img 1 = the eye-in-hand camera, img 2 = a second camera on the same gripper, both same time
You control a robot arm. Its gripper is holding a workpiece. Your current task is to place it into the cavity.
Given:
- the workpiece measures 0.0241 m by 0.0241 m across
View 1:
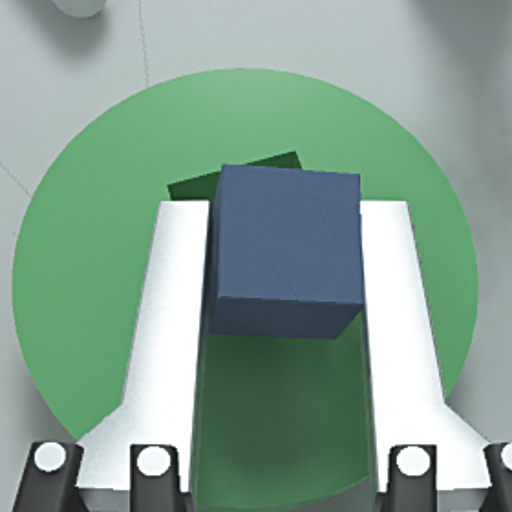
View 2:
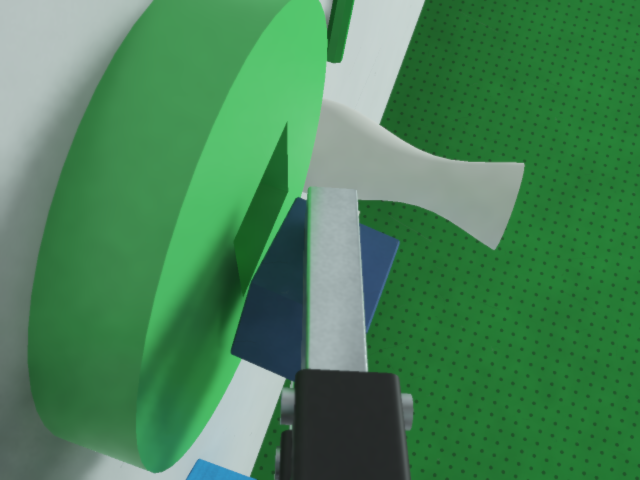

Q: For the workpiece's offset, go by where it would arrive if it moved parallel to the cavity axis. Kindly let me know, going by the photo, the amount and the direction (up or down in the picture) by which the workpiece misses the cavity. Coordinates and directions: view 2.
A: Down, 11.9 mm

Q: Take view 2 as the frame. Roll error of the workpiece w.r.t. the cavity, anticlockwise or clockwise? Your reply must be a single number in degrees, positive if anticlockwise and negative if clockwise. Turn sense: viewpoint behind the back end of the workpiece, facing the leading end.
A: -18.0

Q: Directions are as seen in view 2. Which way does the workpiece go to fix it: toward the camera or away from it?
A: Away from the camera, 5.0 mm.

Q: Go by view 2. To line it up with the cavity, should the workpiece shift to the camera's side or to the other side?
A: the other side

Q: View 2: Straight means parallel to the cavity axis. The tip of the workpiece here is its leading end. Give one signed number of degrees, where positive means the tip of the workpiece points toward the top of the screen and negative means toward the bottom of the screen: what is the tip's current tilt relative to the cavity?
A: 5.0

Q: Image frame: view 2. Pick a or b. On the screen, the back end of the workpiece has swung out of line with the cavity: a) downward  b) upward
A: a

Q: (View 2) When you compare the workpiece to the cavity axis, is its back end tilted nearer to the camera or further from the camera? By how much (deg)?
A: 4.8° further

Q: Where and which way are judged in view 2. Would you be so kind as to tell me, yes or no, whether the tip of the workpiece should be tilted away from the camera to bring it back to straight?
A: Yes
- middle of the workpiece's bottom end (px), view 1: (272, 276)
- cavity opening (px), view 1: (251, 226)
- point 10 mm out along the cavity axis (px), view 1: (251, 205)
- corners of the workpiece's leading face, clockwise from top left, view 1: (211, 214), (332, 222), (335, 340), (207, 334)
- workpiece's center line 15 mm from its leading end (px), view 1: (285, 248)
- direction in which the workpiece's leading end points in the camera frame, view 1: [-0.16, 0.41, 0.90]
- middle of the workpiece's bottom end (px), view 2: (262, 275)
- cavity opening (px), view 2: (264, 213)
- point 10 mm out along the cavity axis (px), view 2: (309, 228)
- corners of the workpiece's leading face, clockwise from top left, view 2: (296, 195), (272, 269), (229, 353), (250, 281)
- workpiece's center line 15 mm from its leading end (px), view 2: (332, 305)
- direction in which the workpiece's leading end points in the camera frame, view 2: [-0.92, -0.40, 0.03]
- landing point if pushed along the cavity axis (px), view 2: (240, 267)
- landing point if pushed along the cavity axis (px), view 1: (271, 284)

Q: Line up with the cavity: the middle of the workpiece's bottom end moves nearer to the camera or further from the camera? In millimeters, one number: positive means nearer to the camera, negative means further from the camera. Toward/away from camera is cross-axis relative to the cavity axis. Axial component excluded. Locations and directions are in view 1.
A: -12.1

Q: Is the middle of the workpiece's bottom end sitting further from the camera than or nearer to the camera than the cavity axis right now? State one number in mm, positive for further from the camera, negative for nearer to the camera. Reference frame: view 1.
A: -12.1
